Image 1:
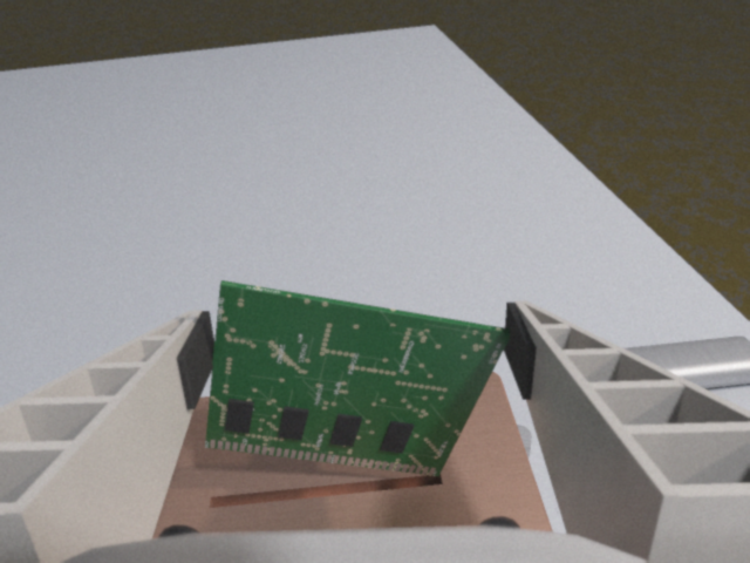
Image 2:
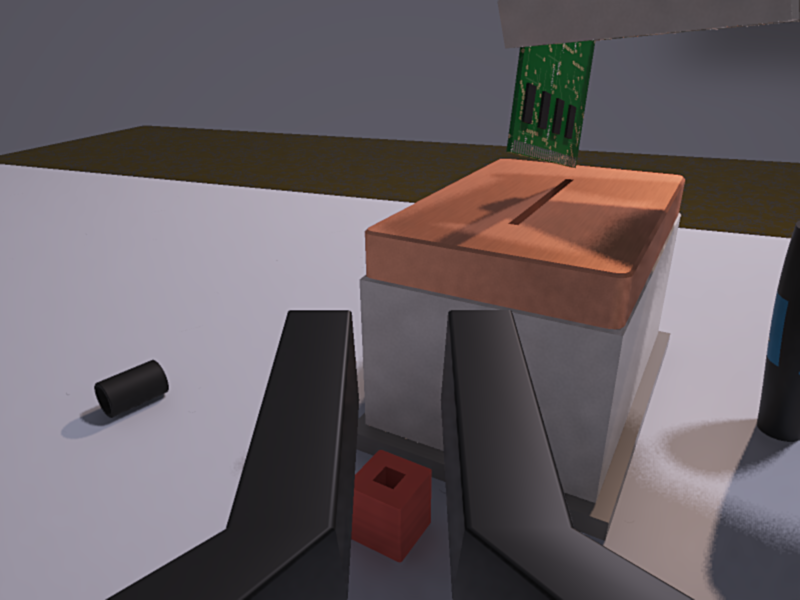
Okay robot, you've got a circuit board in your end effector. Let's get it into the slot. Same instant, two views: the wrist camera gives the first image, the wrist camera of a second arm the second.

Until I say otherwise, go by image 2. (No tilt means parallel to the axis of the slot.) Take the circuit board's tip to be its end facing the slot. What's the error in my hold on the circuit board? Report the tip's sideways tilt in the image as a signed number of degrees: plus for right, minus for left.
-3°
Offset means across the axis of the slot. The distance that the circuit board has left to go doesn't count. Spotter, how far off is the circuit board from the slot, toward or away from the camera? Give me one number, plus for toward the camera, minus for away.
-1 mm
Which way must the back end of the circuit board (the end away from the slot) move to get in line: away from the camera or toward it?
Toward it
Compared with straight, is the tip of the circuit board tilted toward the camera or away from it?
The tip is tilted 15° toward the camera.
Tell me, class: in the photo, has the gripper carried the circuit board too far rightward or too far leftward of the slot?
It has carried it too far leftward.
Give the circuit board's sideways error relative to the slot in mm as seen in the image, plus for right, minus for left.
-1 mm
